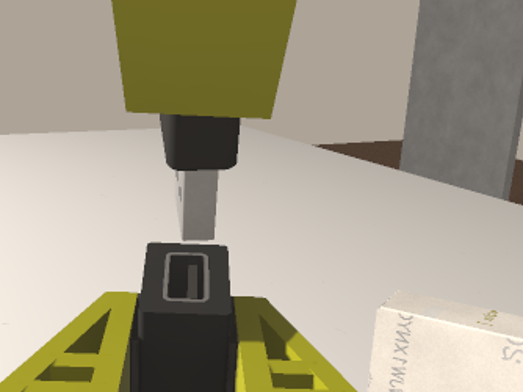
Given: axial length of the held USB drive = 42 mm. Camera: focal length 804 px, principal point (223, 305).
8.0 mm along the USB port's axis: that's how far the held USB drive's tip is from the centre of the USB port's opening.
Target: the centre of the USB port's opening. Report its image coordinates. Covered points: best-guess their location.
(186, 276)
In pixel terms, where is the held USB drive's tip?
(193, 215)
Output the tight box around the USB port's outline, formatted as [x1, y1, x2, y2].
[166, 254, 204, 299]
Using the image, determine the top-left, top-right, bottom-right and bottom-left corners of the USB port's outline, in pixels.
(170, 254), (204, 255), (204, 299), (166, 298)
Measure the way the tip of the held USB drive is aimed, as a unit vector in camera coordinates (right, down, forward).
[-0.06, 0.74, 0.67]
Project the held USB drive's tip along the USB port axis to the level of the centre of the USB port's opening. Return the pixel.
(191, 264)
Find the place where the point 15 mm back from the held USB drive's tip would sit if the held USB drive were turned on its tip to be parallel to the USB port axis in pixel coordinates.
(197, 113)
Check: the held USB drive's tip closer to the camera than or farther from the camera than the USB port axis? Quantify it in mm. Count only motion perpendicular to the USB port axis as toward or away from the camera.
farther, 3.4 mm
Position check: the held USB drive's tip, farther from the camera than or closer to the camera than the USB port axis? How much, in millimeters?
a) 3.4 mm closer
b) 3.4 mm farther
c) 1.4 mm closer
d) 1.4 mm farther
b
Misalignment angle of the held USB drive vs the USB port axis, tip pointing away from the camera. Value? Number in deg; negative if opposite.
10
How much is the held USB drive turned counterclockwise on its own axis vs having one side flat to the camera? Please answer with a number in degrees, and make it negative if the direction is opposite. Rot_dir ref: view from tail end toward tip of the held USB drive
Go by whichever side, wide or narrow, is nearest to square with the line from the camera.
7
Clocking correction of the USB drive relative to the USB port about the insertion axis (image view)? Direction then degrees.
CW 7 deg
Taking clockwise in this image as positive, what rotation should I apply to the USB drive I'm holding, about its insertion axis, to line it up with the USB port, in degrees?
+7°
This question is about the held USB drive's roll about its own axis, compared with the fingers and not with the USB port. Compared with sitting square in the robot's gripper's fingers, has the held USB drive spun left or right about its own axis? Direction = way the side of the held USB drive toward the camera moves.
right
